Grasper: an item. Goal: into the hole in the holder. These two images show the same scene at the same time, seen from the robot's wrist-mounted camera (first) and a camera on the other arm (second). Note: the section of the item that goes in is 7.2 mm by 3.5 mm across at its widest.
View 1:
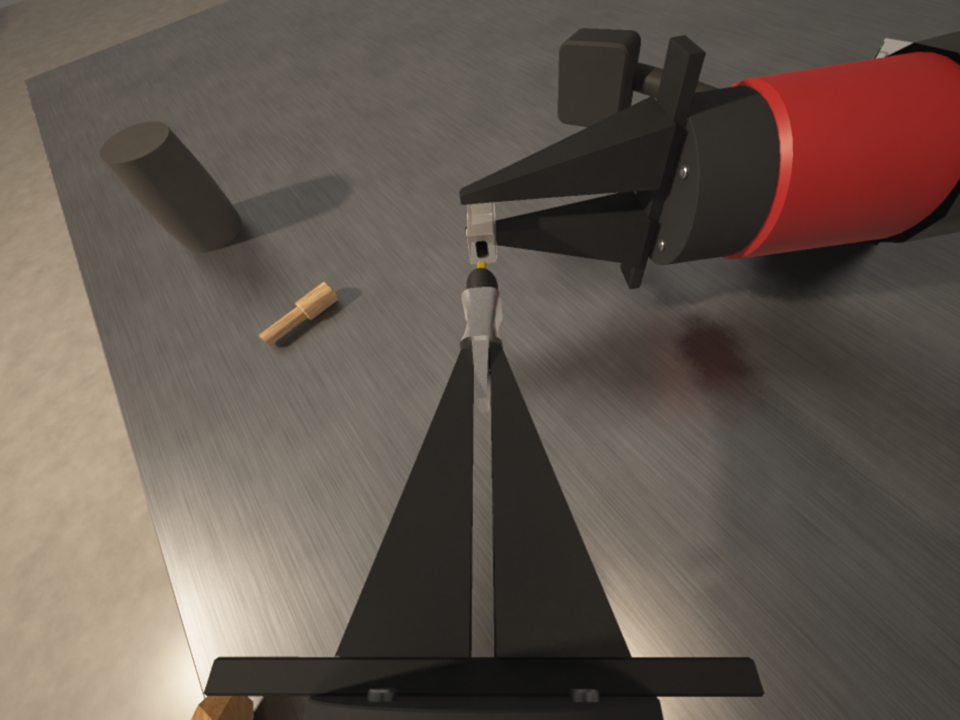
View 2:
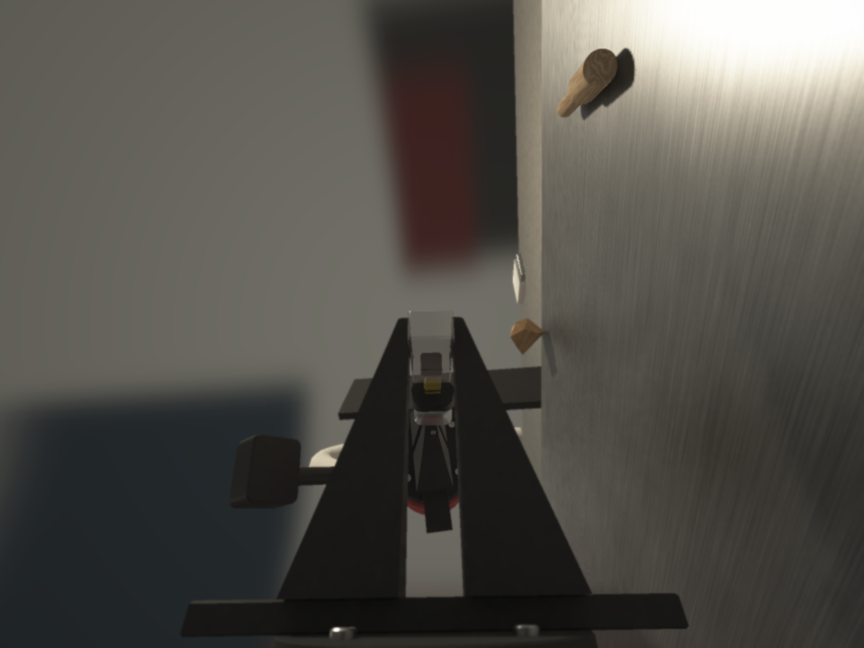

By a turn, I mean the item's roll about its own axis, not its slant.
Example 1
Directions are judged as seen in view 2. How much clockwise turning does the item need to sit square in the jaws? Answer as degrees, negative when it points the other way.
-6
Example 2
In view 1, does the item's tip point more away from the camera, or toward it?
Away
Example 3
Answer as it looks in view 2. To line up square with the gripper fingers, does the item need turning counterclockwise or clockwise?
Counterclockwise
